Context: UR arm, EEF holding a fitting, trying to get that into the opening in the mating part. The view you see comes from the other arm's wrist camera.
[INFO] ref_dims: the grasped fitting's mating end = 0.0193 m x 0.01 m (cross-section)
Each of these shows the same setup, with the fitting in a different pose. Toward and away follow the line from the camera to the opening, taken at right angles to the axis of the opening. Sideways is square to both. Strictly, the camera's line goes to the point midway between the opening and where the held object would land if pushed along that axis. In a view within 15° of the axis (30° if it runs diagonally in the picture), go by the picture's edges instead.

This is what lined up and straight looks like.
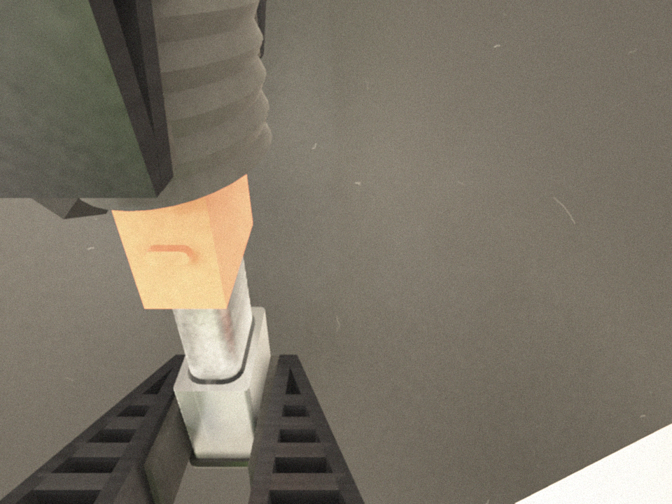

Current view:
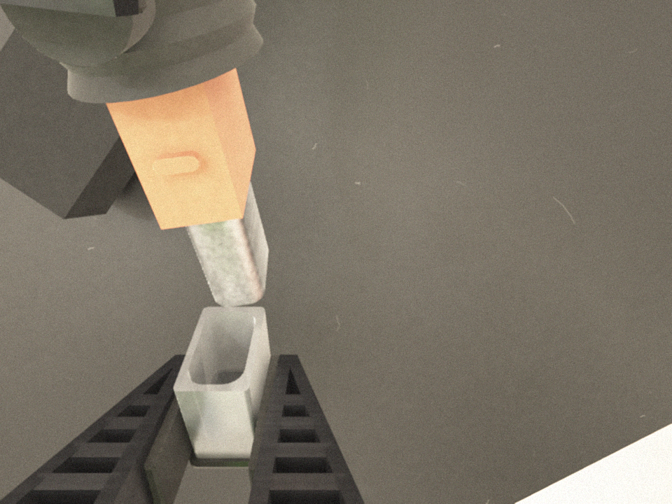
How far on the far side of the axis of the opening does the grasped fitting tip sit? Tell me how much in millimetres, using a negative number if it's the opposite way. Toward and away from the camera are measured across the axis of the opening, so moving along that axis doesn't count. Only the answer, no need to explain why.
+7
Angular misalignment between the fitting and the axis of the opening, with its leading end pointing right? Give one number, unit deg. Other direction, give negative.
+7.2
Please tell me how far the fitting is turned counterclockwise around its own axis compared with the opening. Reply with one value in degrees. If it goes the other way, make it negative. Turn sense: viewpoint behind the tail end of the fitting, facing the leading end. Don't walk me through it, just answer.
+4.0
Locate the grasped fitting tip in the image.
[244, 275]

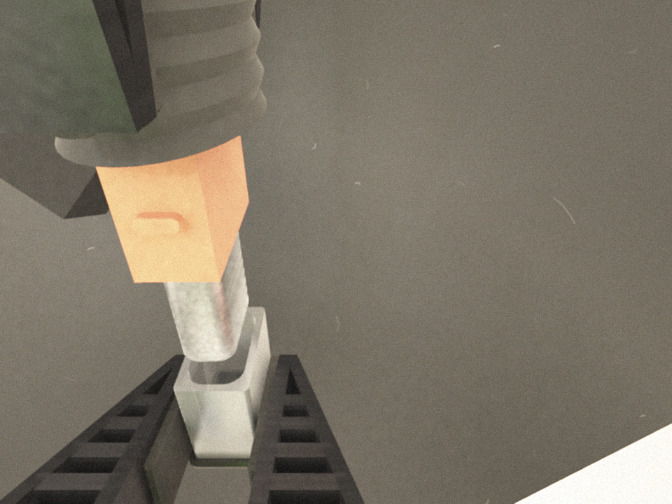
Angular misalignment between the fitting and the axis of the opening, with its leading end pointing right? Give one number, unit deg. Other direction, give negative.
0.0
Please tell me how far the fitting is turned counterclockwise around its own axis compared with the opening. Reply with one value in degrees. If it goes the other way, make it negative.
0.0
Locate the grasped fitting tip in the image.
[218, 326]

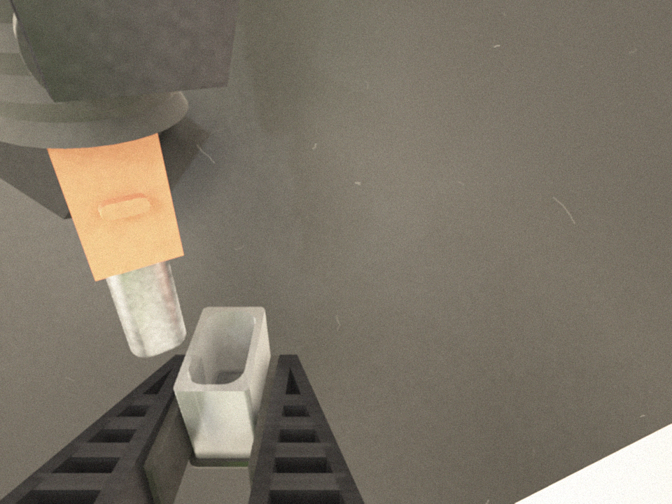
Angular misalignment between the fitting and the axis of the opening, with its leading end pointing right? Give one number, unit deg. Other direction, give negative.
-1.2
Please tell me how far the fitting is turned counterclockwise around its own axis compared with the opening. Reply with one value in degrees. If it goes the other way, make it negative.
+33.2
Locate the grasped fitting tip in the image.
[151, 323]

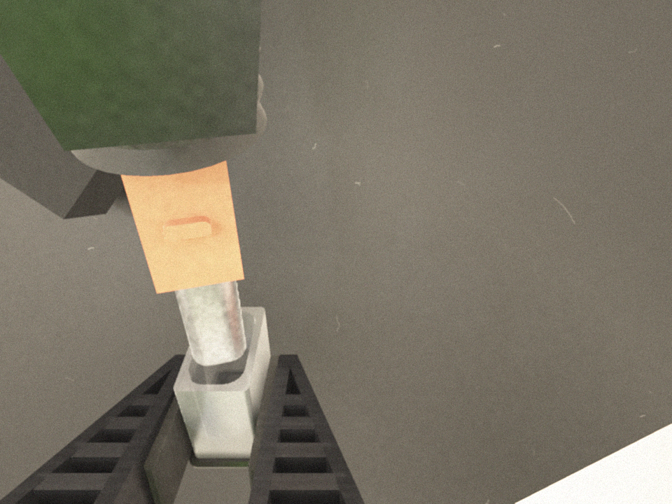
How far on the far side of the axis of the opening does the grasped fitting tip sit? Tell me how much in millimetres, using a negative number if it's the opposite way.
0
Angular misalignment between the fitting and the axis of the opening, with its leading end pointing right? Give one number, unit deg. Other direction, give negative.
0.0
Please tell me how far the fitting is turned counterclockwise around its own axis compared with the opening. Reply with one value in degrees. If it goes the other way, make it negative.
+15.8
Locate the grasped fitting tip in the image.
[218, 329]

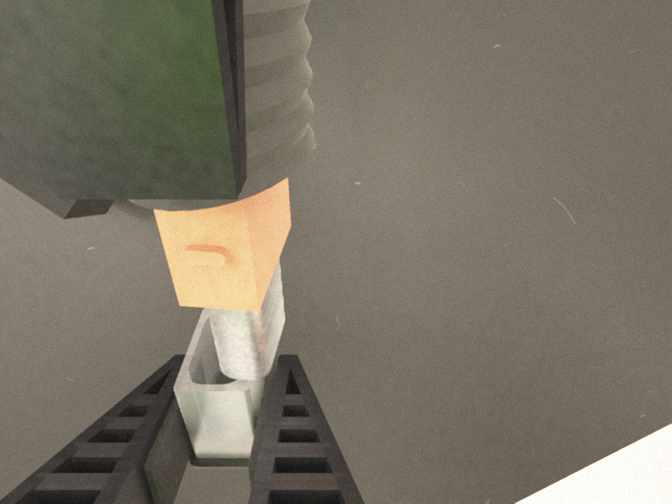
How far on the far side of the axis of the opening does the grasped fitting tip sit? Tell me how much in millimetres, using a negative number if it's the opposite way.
-2
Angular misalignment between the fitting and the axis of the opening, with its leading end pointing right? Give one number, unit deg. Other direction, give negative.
0.0
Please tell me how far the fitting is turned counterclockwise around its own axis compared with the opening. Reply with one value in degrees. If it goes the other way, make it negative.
-5.9
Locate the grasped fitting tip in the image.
[255, 344]

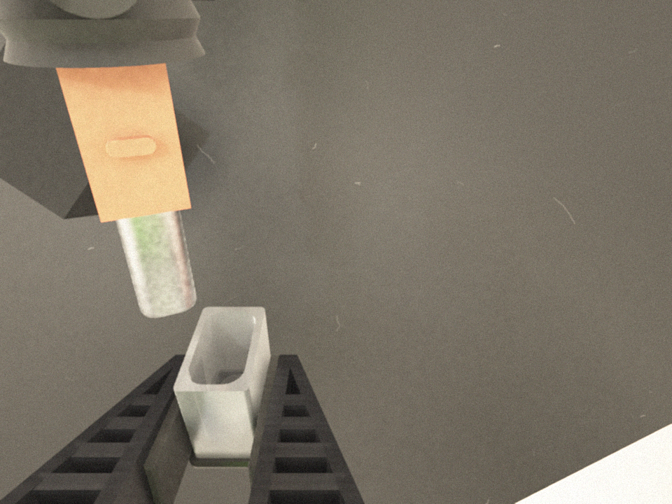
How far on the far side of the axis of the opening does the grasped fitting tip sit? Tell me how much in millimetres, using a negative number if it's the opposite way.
+7
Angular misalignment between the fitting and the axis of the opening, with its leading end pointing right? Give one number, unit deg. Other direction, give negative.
-2.1
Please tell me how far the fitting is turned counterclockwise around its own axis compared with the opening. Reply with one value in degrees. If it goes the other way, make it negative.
+24.4
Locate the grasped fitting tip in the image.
[166, 289]
